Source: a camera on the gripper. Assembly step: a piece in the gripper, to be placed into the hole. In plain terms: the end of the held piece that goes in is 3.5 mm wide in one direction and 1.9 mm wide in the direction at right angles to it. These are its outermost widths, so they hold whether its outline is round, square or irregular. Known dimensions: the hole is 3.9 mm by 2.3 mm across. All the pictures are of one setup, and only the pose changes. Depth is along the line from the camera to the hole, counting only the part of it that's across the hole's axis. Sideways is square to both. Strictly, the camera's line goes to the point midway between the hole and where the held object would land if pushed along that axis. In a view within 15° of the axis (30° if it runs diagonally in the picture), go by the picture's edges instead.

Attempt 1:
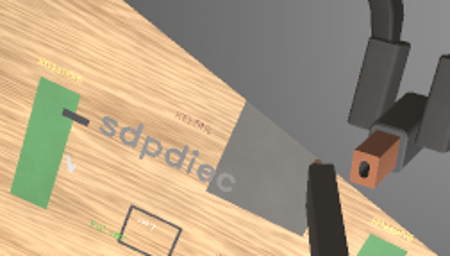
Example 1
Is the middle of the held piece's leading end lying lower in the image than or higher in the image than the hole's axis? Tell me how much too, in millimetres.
7.2 mm higher
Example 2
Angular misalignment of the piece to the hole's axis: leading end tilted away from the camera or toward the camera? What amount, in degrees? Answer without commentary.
23° away
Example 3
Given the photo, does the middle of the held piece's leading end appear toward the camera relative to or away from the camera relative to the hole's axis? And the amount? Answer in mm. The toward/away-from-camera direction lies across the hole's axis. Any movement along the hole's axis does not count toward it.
2.9 mm away
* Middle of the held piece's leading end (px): (317, 166)

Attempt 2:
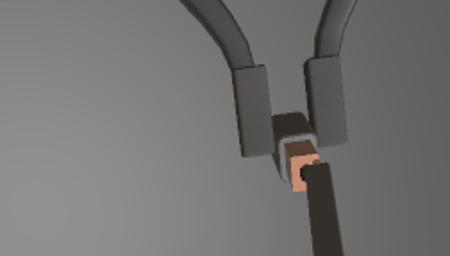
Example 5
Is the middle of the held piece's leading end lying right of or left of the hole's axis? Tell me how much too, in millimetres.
2.7 mm right
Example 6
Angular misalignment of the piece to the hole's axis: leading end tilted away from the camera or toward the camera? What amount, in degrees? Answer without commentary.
5° toward
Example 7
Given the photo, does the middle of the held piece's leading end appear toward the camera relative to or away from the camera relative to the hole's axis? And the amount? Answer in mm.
0.5 mm toward
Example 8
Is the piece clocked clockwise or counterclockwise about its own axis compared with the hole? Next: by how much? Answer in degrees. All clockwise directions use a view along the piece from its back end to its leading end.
4° counterclockwise
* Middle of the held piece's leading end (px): (317, 166)

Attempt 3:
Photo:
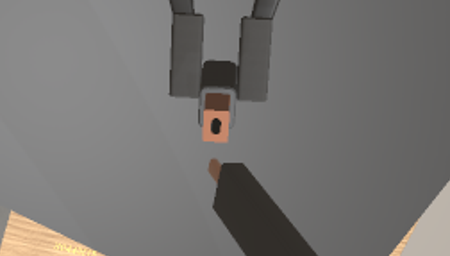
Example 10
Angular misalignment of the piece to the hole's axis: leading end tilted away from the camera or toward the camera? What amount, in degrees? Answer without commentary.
0°
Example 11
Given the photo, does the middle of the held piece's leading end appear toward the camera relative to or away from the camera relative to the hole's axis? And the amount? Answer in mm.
3.1 mm toward
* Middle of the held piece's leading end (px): (212, 165)

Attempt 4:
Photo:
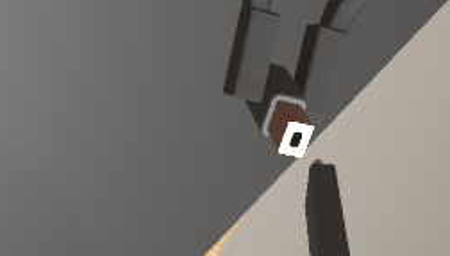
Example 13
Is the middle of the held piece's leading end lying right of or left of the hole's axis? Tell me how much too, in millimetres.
1.1 mm right
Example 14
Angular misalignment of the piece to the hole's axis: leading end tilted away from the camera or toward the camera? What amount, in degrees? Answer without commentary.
9° away
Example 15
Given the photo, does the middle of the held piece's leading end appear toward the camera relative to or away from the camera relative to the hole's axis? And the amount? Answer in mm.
1.3 mm away
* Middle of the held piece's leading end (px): (317, 166)

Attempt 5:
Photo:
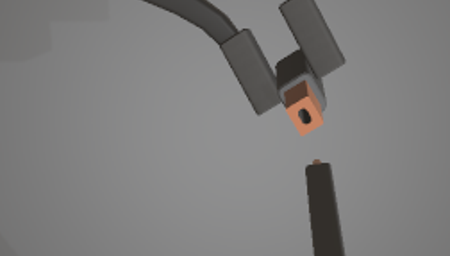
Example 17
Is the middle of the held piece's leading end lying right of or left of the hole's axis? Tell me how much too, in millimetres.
1.0 mm right
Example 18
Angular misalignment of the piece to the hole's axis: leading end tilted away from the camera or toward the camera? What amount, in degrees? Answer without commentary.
1° toward
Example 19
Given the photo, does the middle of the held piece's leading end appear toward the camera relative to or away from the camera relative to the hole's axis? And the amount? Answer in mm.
2.5 mm away
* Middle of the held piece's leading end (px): (317, 166)

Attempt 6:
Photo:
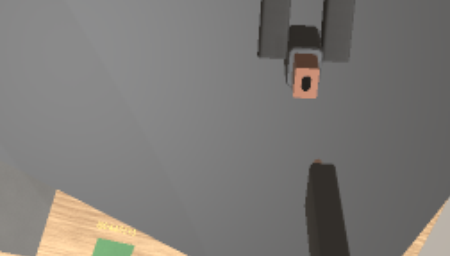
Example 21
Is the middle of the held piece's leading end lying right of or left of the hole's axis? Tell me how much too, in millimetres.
0.0 mm
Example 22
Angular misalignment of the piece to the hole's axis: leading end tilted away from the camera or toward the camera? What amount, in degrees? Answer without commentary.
0°
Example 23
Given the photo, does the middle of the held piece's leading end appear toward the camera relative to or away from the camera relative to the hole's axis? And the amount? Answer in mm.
0.0 mm
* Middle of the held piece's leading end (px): (317, 166)

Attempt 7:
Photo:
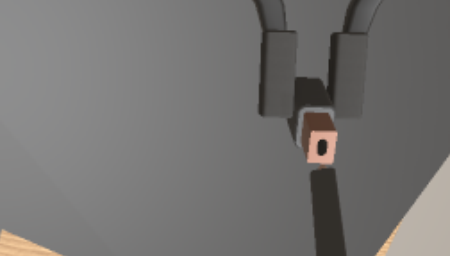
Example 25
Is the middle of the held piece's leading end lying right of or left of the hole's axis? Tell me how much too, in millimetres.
1.7 mm left
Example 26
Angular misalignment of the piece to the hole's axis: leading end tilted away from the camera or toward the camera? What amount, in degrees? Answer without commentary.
4° away
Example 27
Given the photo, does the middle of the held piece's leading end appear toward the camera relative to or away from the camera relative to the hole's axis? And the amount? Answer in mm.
1.8 mm toward
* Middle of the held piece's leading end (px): (322, 172)

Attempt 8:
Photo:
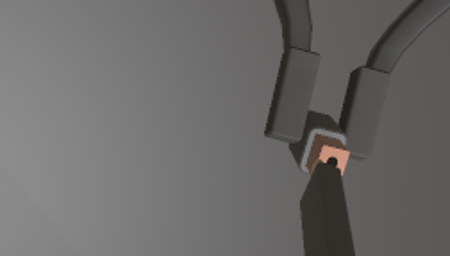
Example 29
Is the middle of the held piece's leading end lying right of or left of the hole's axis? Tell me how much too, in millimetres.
2.4 mm left
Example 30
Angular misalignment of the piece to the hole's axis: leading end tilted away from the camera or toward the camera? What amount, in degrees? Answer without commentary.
6° toward
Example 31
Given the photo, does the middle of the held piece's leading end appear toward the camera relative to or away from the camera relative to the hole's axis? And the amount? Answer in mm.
1.7 mm toward
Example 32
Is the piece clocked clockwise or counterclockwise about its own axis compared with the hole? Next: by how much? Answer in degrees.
4° clockwise
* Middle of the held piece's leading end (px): (317, 166)
